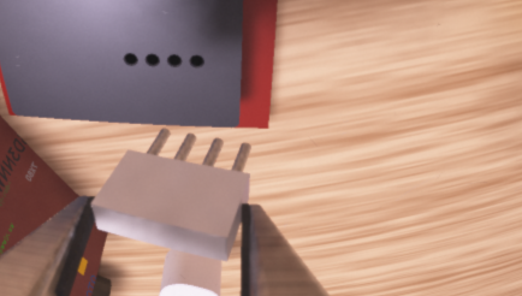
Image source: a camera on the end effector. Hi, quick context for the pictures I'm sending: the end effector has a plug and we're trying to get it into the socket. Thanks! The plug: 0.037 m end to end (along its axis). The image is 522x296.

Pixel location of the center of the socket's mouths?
[163, 60]
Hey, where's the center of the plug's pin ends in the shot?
[204, 139]
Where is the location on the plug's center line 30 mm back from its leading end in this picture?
[167, 214]
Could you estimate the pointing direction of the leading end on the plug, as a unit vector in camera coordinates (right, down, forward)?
[0.26, -0.44, 0.86]
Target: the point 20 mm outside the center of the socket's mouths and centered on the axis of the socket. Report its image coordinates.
[154, 92]
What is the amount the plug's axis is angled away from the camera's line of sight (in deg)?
43°
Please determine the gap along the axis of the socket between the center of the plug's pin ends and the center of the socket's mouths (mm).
40.7 mm
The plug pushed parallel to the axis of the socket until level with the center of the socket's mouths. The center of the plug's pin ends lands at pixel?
[213, 65]
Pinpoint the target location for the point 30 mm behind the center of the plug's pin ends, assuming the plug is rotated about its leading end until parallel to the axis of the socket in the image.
[196, 220]
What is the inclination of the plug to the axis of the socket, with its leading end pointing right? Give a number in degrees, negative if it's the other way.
13
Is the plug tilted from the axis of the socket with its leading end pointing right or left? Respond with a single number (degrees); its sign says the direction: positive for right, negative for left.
13
